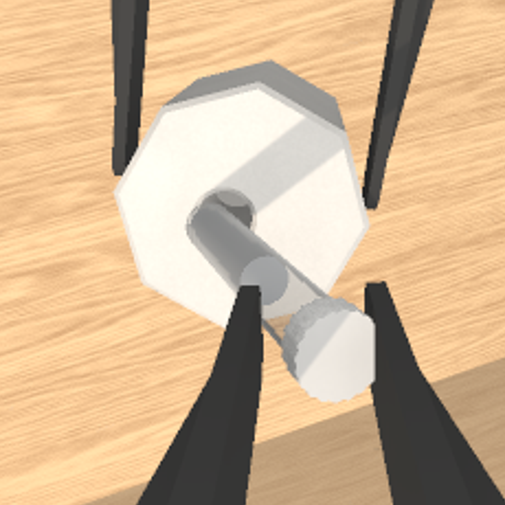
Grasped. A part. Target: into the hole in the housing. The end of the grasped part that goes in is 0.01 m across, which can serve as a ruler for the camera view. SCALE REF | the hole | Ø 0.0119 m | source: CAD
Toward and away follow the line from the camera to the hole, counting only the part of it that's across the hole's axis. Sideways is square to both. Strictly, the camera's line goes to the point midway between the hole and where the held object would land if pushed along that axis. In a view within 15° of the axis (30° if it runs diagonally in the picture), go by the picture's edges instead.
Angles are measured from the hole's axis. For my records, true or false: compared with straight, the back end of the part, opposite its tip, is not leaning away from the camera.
True

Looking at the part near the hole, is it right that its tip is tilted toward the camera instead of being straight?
No

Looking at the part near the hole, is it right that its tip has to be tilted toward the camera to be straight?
Yes

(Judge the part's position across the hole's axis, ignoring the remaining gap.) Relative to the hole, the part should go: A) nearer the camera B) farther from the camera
A

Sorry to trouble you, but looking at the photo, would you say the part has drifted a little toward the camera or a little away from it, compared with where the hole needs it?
away

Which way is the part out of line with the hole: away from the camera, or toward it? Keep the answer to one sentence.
It is out of line away from the camera.

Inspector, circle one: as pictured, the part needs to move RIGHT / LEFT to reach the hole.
Right

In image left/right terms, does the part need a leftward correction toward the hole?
No

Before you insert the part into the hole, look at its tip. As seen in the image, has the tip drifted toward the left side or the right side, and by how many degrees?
The left side, 18 degrees

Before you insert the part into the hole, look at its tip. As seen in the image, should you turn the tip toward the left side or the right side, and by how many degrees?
The right side, 18 degrees
